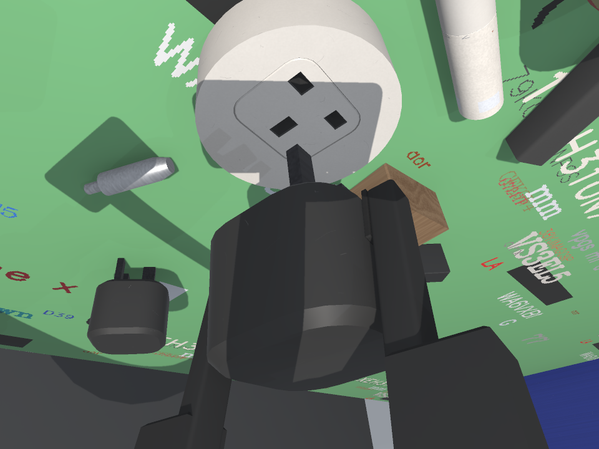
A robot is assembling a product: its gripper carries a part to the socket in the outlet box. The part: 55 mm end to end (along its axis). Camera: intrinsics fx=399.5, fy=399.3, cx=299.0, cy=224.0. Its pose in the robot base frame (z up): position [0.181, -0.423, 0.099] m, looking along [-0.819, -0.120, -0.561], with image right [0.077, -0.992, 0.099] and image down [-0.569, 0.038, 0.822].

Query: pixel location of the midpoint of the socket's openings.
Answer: (298, 116)
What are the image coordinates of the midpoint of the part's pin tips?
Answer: (296, 187)
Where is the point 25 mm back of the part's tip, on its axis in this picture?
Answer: (305, 255)
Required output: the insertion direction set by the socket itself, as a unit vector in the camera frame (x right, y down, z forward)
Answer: [-0.10, -0.82, 0.56]
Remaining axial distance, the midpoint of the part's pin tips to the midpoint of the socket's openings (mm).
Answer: 39.5 mm
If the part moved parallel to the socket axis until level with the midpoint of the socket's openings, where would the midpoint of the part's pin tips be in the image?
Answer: (286, 103)
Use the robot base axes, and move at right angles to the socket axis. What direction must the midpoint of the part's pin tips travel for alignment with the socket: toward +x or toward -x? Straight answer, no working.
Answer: -x
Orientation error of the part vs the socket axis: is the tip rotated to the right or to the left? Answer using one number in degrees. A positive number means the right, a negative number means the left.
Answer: 0
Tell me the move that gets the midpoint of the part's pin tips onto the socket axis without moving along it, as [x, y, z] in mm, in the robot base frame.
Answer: [-5.9, -5.1, 0.0]
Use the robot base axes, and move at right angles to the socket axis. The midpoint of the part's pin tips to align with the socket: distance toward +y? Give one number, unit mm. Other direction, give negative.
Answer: -5.1
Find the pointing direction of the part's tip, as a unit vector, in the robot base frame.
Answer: [-0.04, 0.00, -1.00]
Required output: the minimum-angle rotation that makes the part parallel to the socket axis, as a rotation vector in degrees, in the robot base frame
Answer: [0, -2, 0]
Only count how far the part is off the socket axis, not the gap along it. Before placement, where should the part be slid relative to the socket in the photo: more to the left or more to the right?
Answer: It should be slid more to the right.
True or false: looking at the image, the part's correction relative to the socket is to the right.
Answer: True
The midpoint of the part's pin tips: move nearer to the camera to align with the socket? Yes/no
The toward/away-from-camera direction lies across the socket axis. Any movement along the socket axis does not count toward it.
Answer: no
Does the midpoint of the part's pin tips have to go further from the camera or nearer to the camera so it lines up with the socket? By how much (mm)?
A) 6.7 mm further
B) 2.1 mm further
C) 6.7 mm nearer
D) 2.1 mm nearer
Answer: A
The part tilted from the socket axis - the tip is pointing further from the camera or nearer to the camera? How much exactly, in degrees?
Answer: 2° further
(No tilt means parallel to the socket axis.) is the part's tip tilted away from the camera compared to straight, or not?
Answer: yes
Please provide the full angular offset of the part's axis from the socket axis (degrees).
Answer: 2
